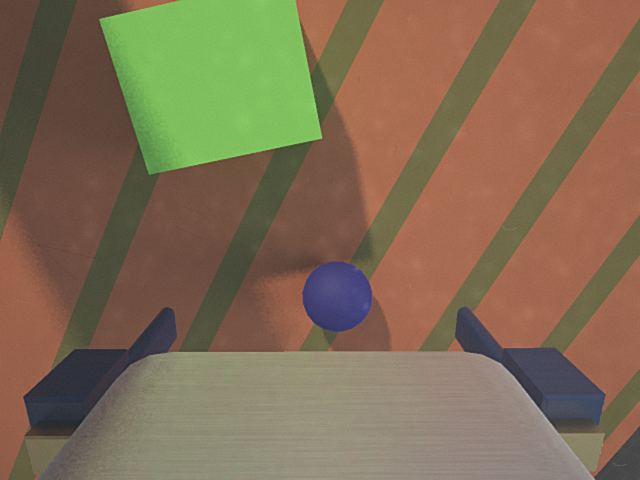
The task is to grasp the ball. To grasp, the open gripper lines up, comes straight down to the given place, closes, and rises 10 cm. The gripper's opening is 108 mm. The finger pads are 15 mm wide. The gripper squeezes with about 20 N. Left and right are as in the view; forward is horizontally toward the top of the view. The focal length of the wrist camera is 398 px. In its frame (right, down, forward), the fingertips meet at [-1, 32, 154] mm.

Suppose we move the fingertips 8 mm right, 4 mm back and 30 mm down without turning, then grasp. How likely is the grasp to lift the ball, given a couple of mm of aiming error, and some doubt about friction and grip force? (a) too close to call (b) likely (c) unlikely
a

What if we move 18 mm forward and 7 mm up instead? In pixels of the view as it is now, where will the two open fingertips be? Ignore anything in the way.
[163, 287] and [465, 287]

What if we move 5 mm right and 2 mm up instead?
[186, 326] and [469, 326]
